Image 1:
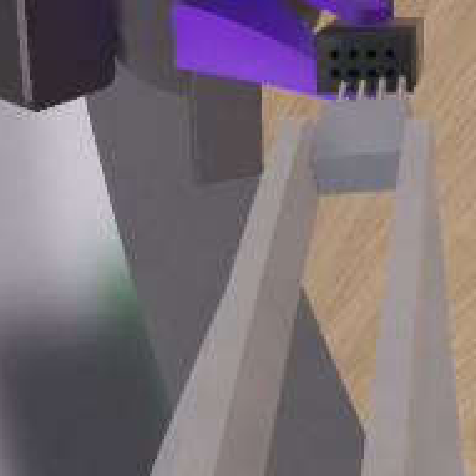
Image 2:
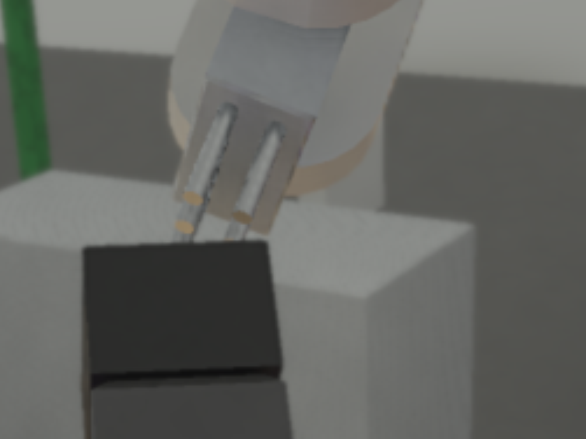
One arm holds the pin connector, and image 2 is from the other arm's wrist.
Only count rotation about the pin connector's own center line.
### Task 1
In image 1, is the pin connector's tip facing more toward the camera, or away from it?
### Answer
Away
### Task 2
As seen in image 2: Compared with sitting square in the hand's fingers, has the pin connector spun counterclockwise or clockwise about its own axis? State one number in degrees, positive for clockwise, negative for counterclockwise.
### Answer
6
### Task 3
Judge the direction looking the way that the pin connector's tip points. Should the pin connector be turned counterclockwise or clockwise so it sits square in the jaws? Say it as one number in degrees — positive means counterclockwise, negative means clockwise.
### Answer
-6
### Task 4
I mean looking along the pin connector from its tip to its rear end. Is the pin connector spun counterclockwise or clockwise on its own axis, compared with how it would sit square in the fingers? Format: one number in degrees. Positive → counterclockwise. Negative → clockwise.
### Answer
-6
